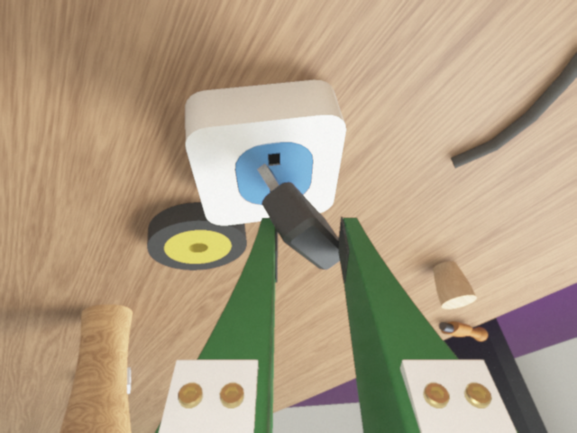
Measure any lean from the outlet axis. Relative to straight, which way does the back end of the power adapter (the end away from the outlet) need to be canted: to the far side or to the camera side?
Far side
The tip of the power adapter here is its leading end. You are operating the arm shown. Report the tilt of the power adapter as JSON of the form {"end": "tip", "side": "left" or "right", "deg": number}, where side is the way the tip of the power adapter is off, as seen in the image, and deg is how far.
{"end": "tip", "side": "left", "deg": 18}
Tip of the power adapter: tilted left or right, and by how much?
Left by 18°
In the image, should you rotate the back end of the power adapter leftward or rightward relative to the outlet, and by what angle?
Leftward, 18°
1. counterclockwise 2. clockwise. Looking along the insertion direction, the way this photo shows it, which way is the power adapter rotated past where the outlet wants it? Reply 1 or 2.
1
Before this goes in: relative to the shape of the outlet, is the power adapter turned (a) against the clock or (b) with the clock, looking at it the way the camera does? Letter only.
a
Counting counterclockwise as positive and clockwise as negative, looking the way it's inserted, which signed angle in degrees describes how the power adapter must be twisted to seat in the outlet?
-27°
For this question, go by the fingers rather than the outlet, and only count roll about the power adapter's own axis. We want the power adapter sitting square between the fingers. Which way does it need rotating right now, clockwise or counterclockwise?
It needs rotating clockwise, by 28°.
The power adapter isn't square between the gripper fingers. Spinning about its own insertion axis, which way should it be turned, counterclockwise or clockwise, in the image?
clockwise
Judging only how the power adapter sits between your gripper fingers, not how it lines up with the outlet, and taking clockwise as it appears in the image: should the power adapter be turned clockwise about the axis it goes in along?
Yes
